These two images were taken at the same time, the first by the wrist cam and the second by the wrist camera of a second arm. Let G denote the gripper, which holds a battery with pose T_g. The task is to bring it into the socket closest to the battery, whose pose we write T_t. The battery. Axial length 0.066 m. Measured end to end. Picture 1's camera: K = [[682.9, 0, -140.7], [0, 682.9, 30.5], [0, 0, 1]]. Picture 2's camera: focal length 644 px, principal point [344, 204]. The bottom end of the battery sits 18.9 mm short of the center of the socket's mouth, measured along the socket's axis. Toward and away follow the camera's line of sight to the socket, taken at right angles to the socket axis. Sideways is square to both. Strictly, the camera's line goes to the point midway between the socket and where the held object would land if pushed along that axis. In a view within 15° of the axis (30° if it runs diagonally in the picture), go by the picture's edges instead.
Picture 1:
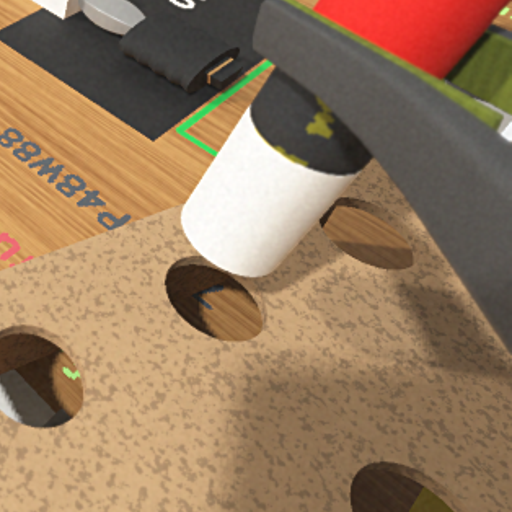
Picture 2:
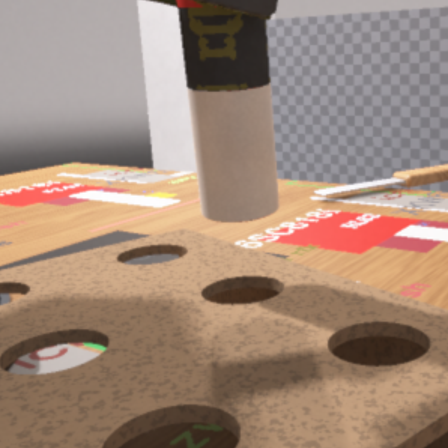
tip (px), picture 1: [229, 234]
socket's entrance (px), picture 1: [215, 296]
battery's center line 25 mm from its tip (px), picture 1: [293, 150]
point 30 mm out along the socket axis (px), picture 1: [264, 202]
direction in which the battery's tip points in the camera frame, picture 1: [-0.09, 0.77, 0.63]
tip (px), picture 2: [240, 209]
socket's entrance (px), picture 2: [243, 289]
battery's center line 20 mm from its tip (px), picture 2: [233, 126]
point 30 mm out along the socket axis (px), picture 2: [234, 165]
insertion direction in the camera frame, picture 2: [0.03, 0.97, 0.22]
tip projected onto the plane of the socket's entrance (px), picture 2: [245, 285]
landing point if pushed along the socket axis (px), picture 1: [201, 290]

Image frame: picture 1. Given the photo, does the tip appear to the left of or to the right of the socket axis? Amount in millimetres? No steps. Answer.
2.6 mm left

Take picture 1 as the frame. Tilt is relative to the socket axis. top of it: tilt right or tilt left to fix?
left

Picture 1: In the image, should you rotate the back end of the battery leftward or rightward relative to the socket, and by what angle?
Leftward, 6°

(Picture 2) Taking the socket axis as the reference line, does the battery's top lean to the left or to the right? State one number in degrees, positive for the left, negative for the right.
1
